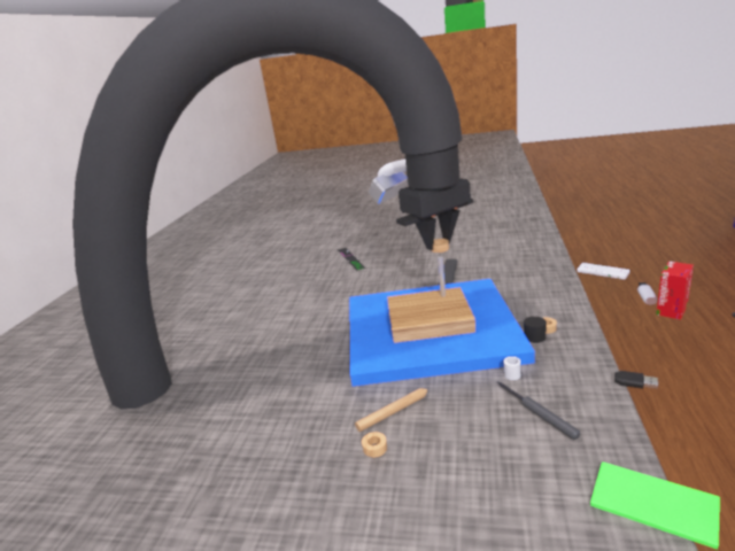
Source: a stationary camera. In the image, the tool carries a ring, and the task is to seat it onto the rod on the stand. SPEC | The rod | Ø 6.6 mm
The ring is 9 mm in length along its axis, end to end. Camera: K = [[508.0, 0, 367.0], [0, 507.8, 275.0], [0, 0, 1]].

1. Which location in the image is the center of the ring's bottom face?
[439, 249]
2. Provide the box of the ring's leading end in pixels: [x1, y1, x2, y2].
[430, 245, 449, 252]
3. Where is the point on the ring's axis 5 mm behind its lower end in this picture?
[439, 245]
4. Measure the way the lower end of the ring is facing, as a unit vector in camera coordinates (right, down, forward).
[0.13, 0.90, 0.42]
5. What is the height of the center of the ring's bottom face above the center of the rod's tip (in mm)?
11.6 mm
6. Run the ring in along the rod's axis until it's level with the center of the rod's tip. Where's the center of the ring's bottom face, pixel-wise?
[440, 257]
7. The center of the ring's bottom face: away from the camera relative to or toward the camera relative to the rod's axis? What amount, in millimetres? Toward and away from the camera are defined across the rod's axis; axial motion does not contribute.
Can't tell exactly from this view: somewhere between 14.0 mm toward and 1.0 mm away. I'd look again from closer, or from another side.
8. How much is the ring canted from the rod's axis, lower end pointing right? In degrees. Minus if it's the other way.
0
